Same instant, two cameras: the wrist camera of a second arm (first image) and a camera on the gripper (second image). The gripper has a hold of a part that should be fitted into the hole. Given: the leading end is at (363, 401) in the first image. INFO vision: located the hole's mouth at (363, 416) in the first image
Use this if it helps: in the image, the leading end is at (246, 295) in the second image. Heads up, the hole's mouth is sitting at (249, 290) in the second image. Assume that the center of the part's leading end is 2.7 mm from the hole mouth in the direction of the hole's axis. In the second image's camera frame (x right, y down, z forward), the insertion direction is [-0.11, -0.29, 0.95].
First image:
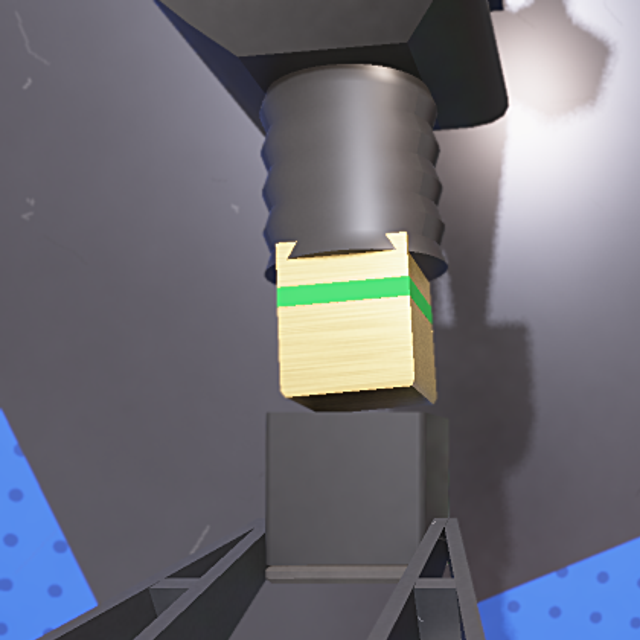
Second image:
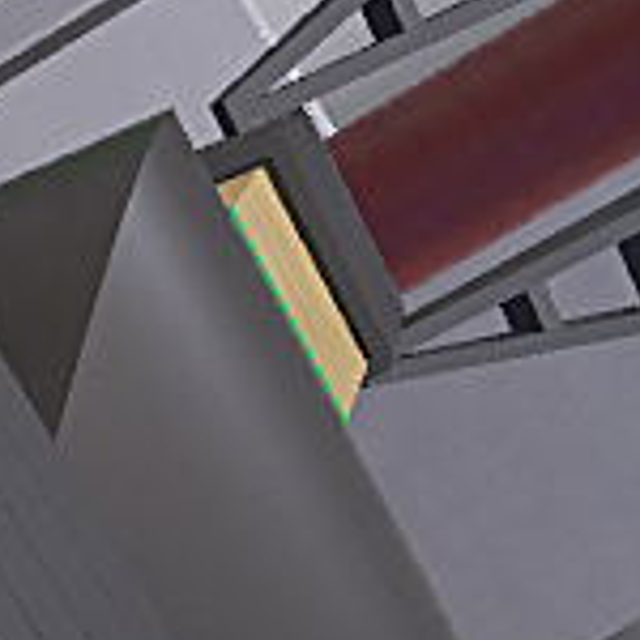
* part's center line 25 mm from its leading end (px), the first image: (357, 265)
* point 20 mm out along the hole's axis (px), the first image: (363, 302)
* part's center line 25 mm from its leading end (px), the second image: (192, 385)
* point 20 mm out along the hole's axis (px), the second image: (223, 331)
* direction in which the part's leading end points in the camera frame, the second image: [-0.02, -0.41, 0.91]
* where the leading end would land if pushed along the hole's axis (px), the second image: (249, 290)
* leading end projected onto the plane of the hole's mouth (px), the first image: (363, 416)

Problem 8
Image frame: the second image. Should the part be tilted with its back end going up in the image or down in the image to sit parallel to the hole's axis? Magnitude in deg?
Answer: 8 degrees up

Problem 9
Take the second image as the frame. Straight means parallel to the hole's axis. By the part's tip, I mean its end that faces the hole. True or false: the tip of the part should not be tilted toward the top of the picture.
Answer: True

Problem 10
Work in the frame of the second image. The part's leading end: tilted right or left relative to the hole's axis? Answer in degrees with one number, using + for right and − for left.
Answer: 5
